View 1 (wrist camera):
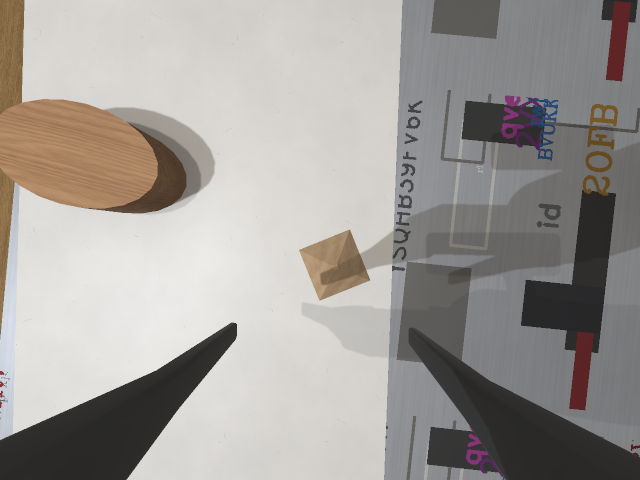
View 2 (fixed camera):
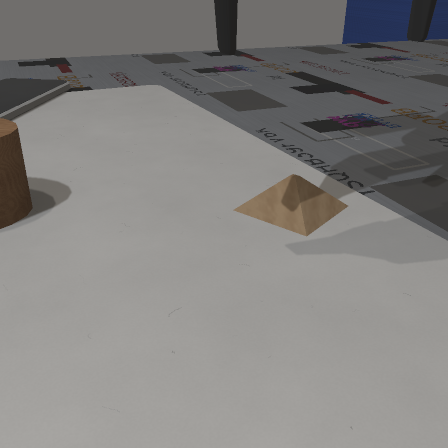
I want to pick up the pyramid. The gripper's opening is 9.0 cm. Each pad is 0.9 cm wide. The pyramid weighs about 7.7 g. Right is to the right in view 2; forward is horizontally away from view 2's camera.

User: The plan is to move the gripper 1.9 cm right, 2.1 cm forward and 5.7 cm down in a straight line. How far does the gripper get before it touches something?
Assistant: All the way
